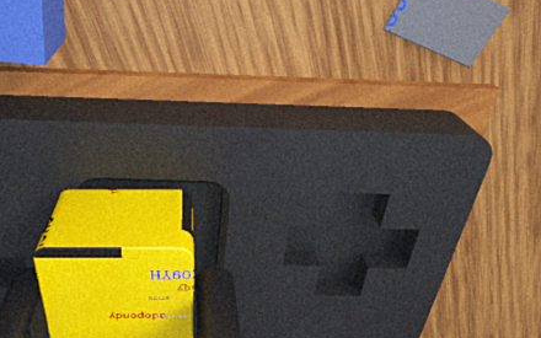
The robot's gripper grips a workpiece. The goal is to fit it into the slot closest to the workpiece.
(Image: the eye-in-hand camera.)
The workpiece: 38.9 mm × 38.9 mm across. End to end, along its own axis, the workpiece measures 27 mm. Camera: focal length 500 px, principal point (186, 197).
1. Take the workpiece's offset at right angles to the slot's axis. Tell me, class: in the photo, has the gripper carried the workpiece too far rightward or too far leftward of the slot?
It has carried it too far leftward.
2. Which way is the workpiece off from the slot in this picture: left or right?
left
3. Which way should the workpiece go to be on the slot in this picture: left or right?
right
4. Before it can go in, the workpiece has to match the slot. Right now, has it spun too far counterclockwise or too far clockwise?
counterclockwise
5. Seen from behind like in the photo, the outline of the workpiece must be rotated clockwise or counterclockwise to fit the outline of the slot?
clockwise
